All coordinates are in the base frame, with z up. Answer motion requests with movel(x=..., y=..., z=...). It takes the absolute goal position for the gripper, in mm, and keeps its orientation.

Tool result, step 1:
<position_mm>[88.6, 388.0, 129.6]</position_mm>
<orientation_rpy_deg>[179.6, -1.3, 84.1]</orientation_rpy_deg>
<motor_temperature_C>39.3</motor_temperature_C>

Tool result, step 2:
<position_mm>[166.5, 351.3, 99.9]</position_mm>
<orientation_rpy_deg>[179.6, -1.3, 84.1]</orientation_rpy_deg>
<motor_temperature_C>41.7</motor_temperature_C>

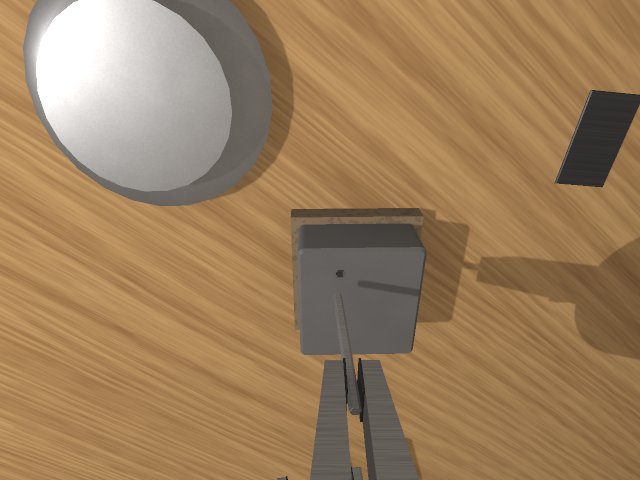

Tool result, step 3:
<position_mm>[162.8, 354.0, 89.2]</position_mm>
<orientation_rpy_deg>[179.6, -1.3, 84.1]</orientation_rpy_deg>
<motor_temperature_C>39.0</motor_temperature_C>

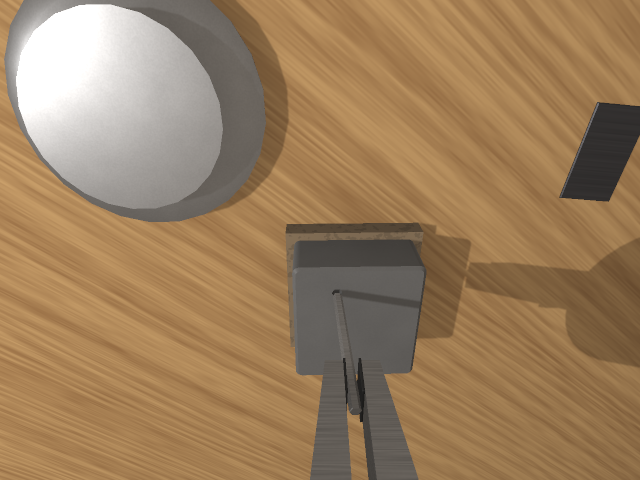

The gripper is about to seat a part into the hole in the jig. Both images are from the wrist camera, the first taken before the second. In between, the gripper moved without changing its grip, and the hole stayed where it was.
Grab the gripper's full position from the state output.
[162.8, 354.0, 89.2]
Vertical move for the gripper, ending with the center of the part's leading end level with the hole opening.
movel(x=162.8, y=354.0, z=86.2)
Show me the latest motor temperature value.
39.0 C
